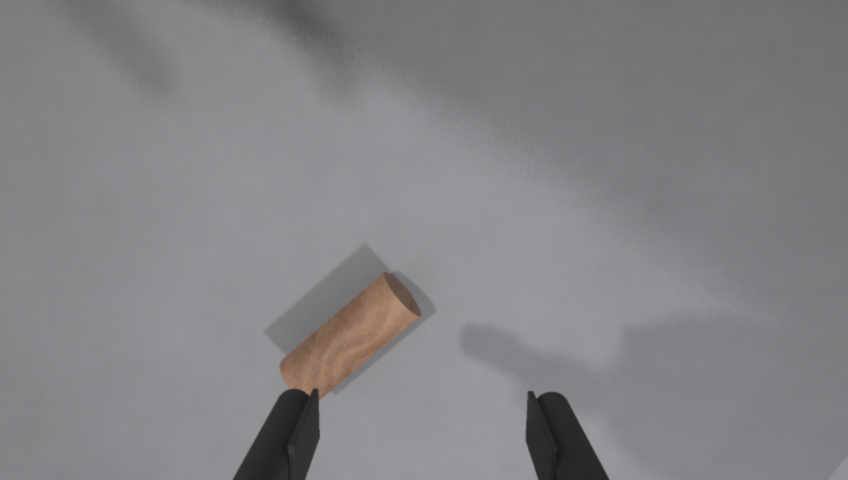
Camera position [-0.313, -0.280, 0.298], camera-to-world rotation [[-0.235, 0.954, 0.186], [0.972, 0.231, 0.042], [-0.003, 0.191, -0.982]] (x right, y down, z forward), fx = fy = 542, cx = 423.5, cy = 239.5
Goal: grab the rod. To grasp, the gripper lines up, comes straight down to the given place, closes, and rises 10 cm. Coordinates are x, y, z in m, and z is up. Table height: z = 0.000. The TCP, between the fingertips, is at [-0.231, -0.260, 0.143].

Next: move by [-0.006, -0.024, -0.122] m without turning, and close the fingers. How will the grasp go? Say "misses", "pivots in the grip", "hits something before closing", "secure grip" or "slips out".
slips out
